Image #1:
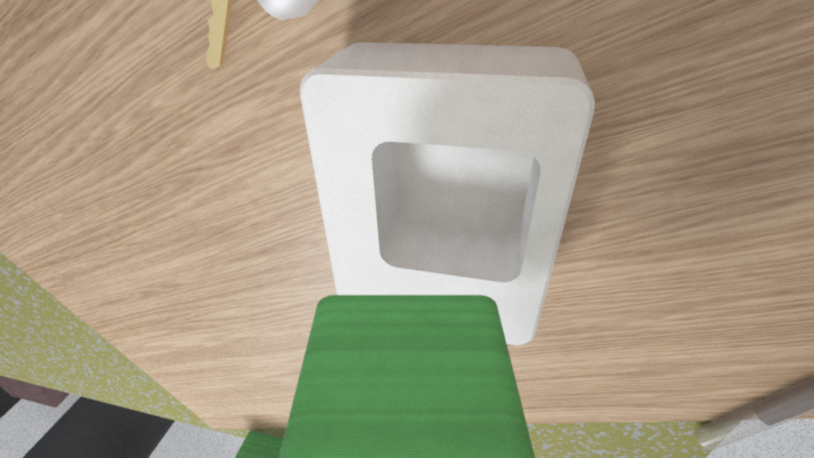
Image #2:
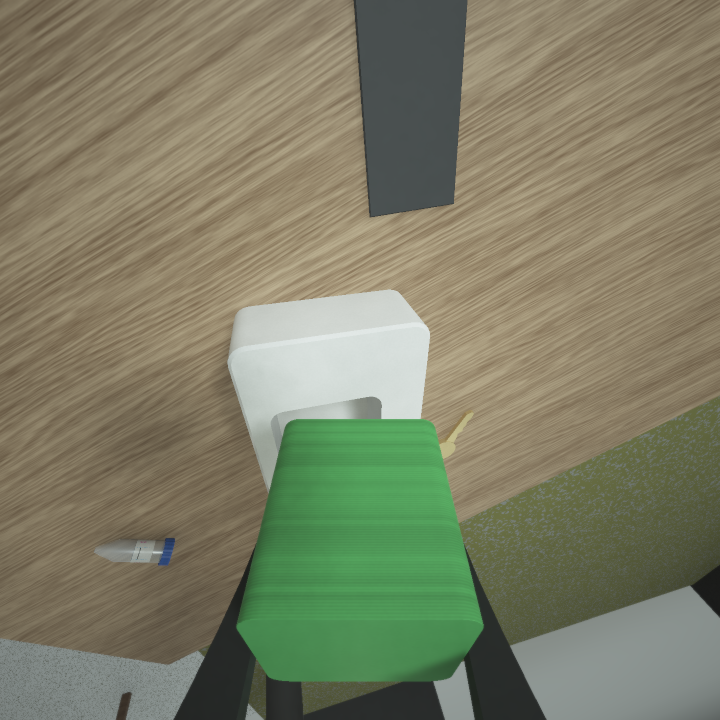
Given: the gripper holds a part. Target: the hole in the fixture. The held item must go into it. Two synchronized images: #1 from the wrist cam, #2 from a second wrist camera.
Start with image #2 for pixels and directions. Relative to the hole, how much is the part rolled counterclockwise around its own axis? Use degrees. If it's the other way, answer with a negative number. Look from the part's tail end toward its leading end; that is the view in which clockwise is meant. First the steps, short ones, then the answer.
Across its leading end, its midline runs from [291, 466] to [428, 466]
Matched to the hole, that would run from [291, 467] to [428, 465]
So it's rolled about 1° clockwise
Answer: -1
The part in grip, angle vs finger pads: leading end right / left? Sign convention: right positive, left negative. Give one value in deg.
0
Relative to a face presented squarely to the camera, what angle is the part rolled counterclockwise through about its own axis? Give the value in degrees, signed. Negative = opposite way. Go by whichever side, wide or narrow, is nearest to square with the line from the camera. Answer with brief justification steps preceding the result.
Across its leading end, its midline runs from [291, 466] to [428, 466]
Square to the camera, that would run from [291, 466] to [428, 466]
So it's rolled about 0°
Answer: 0
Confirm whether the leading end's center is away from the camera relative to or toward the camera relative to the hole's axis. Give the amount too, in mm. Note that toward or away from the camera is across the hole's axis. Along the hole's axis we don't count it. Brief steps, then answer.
Image #2: leading end at [359, 466], hole at [331, 442]
Image #1: leading end at [406, 352], hole at [449, 218]
Let g be the gap along the axis, d the offset away from image #2's camera, and s the offset to the right in image #2
s ≈ 9.9 mm
In image #2 it looks 11.4 mm out along the axis: 0.76 g + 0.65 d - 0.02 s = 11.4
In image #1 it looks 45.5 mm out along the axis: 0.58 g - 0.79 d + 0.21 s = 45.5
Solving: g = 38.3 mm, d = -26.9 mm
Answer: 26.9 mm toward
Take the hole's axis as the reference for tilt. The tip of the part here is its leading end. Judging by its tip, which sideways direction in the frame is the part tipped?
Right
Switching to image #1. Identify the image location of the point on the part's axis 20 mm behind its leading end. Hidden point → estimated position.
[406, 412]
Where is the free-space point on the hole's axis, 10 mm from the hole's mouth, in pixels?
[445, 234]
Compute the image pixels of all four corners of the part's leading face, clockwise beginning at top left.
[313, 294], [500, 294], [479, 398], [334, 398]
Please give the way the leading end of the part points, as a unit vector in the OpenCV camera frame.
[0.00, -0.59, 0.81]
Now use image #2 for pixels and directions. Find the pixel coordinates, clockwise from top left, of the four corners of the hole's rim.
[268, 414], [382, 394], [380, 464], [286, 485]
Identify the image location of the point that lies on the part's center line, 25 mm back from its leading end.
[359, 531]
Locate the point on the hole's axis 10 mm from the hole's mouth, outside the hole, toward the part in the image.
[334, 457]
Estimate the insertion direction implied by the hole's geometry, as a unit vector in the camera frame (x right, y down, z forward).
[-0.23, -0.56, 0.80]
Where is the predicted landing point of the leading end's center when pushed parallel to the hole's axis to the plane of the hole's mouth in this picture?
[341, 401]
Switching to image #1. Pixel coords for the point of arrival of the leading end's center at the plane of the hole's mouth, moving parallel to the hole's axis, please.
[429, 272]
